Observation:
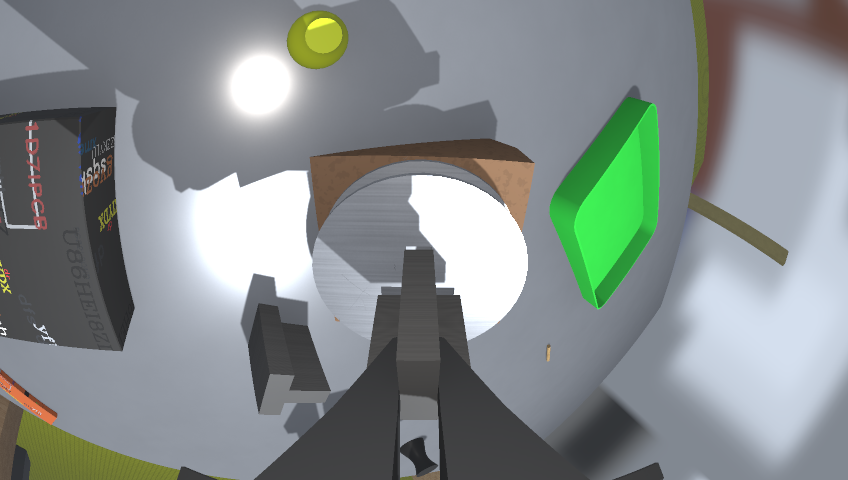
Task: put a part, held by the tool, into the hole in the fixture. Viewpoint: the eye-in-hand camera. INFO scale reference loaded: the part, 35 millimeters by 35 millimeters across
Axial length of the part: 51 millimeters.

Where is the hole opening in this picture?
(418, 278)

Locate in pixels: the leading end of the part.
(418, 285)

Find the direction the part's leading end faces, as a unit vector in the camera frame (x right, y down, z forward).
[-0.01, -0.51, 0.86]

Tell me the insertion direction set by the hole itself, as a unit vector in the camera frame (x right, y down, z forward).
[-0.02, -0.51, 0.86]

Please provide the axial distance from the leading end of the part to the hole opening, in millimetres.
14.7 mm

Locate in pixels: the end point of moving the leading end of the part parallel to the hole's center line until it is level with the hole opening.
(418, 264)

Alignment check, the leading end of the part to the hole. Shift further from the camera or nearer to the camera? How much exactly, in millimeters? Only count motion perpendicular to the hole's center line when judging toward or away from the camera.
Further, 8.0 mm

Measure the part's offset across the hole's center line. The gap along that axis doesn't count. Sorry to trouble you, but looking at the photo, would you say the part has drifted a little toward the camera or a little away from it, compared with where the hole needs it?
toward

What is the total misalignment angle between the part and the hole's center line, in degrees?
0 degrees
